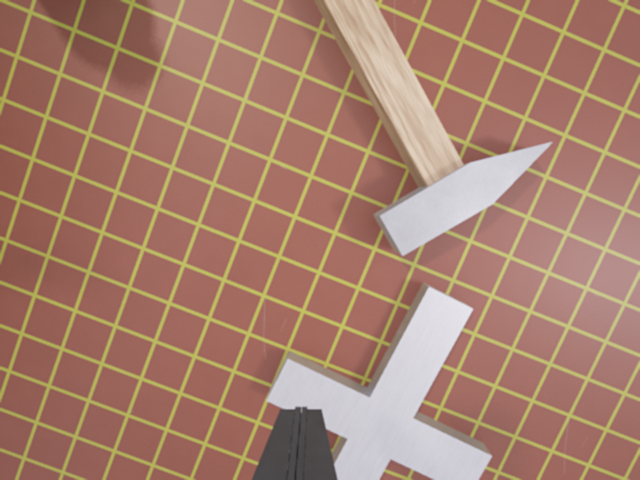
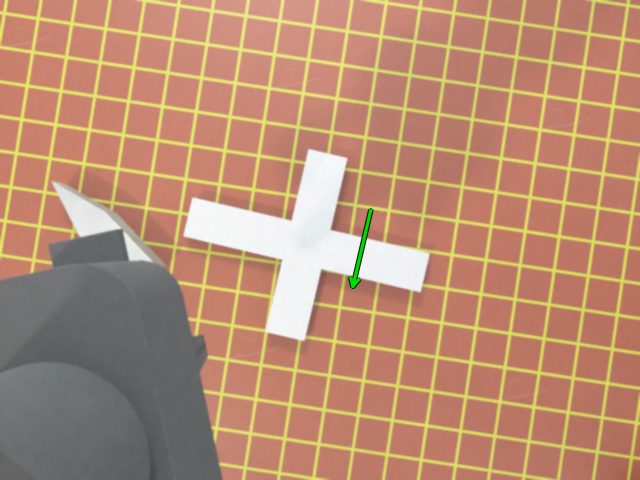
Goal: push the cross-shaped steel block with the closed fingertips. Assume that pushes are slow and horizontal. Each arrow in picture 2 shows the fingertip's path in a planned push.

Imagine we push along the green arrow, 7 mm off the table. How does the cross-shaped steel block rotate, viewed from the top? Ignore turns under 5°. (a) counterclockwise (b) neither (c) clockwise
c
